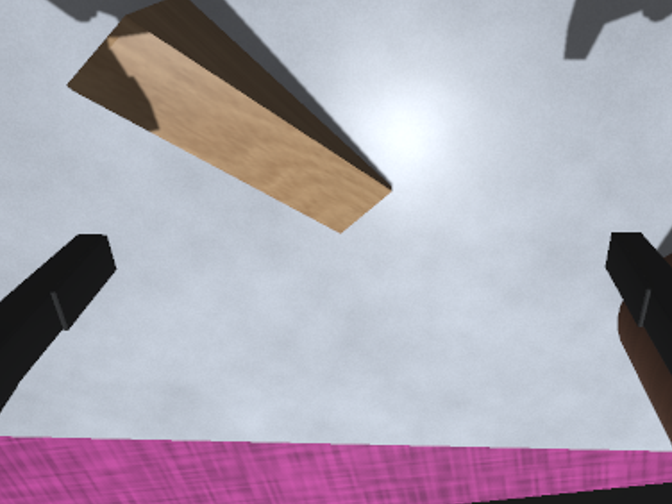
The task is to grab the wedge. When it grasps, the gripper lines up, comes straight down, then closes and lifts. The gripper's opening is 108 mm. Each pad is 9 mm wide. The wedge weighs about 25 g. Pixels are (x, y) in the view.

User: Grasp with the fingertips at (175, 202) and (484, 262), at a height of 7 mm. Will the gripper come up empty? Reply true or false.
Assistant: true
